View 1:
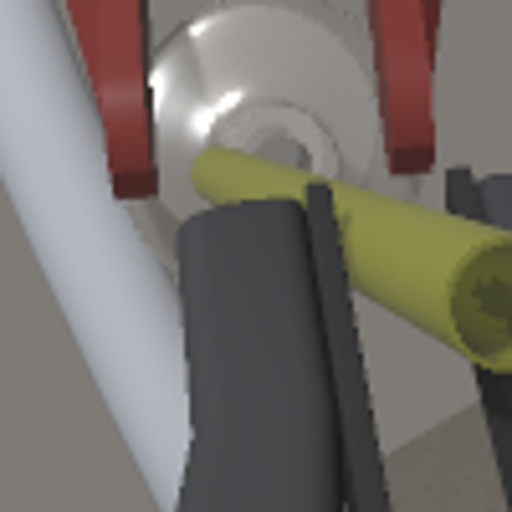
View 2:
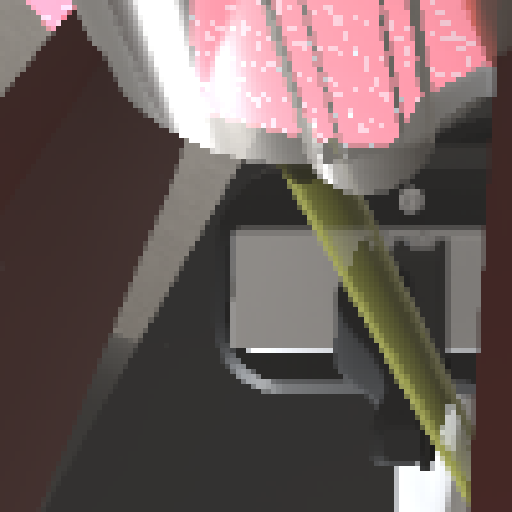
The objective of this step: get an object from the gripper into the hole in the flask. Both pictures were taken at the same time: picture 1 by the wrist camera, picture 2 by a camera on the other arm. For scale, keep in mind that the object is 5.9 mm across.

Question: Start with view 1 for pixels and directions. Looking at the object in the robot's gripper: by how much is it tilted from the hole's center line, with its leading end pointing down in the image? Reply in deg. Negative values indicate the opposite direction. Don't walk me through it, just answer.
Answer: 1
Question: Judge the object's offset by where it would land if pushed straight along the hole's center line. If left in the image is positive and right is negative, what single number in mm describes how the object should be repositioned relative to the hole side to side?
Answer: -6.5 mm
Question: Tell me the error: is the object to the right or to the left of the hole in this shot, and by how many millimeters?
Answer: To the left, 6.5 millimeters
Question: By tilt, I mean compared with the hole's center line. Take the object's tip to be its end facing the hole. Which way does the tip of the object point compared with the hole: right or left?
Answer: Left
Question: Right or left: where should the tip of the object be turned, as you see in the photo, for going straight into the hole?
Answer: right
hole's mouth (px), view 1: [281, 167]
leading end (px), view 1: [219, 174]
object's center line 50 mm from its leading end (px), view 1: [287, 204]
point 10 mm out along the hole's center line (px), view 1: [284, 173]
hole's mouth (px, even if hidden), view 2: [370, 131]
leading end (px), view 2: [309, 156]
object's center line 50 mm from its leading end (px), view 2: [401, 335]
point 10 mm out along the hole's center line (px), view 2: [380, 176]
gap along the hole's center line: 5.0 mm
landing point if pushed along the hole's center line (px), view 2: [302, 133]
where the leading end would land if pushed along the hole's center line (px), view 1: [219, 171]
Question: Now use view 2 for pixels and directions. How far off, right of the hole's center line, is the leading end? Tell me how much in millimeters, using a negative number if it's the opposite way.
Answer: -6.2
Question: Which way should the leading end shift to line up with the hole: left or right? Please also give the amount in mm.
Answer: right, 6.2 mm
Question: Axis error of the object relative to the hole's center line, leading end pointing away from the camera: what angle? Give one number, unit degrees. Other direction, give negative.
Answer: 2
